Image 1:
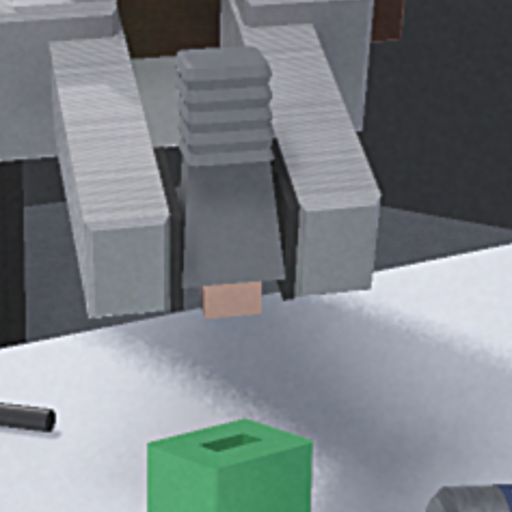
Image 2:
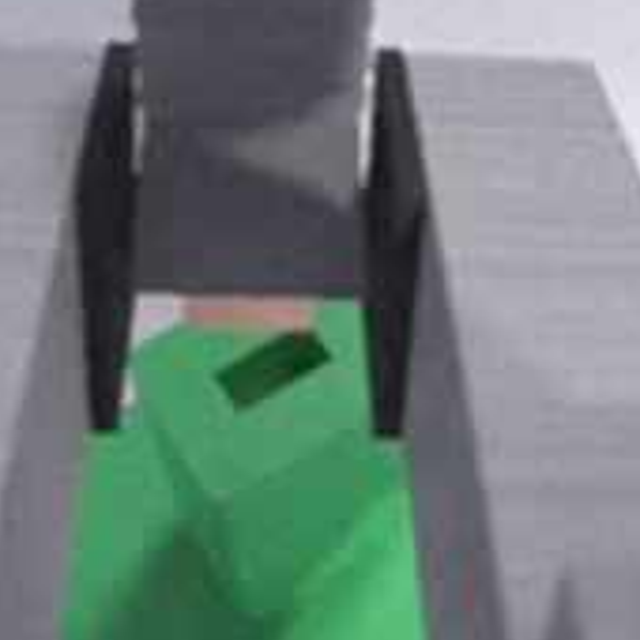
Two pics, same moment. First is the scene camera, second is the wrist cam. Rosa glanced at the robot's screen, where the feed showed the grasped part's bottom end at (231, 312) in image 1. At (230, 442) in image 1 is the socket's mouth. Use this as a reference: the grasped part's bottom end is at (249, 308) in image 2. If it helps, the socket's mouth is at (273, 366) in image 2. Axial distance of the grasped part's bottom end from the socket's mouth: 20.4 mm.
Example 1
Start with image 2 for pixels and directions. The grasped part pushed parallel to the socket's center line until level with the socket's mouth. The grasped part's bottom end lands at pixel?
(265, 414)
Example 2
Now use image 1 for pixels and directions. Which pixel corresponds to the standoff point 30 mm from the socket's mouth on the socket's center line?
(233, 258)
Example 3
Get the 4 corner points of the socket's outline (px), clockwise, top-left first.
(197, 445), (243, 433), (263, 439), (217, 452)
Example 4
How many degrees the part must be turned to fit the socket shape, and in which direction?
32° counterclockwise
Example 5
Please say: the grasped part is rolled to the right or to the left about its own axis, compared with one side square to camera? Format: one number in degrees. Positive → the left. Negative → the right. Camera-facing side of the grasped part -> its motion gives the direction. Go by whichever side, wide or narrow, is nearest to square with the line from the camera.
-9
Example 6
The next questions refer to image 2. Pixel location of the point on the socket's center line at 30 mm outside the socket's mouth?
(249, 187)
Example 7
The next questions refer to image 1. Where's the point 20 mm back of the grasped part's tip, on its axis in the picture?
(227, 192)
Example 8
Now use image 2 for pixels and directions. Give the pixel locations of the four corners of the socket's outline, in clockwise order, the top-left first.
(211, 374), (306, 319), (334, 358), (238, 415)
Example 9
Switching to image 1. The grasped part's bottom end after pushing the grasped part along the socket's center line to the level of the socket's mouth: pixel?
(229, 433)
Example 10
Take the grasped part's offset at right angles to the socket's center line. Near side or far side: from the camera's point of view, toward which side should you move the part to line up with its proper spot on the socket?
Near side
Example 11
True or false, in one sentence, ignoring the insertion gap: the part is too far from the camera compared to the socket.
True, it is too far from the camera.
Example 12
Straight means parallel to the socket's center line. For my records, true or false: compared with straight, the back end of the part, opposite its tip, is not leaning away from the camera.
True
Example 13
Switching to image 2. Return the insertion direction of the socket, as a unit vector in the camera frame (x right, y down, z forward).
[0.04, 0.50, 0.87]
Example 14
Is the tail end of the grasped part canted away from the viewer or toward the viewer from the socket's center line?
Away
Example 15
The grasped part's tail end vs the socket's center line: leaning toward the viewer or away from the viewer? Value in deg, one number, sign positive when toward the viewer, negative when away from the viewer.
-8
